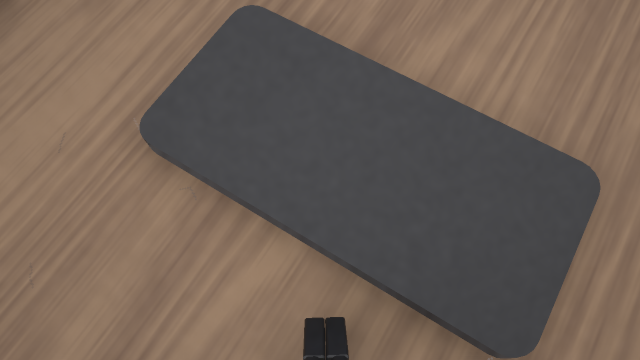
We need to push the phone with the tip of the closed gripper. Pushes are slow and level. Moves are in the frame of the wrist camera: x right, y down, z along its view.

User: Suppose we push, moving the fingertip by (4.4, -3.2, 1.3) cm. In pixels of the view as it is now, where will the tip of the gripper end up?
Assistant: (446, 236)

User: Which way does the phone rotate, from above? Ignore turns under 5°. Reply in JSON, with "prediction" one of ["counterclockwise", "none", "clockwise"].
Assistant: {"prediction": "counterclockwise"}
